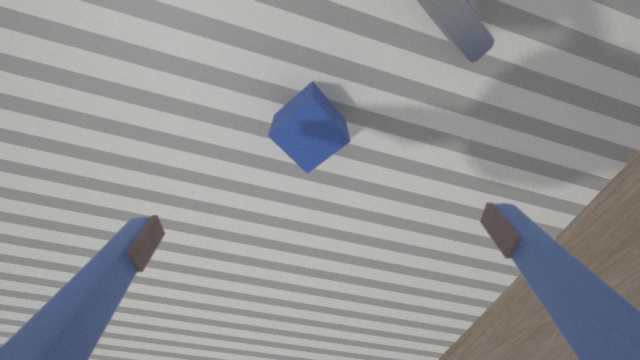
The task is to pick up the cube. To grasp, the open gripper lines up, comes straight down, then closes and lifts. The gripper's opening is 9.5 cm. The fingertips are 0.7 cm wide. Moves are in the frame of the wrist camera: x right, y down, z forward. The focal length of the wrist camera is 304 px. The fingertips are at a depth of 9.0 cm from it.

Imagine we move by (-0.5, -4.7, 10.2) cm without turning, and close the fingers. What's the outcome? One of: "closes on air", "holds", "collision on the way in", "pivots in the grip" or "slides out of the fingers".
holds

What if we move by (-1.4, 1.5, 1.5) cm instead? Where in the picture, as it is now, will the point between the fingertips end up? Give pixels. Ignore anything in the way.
(282, 256)

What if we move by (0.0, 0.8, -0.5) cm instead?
(322, 249)
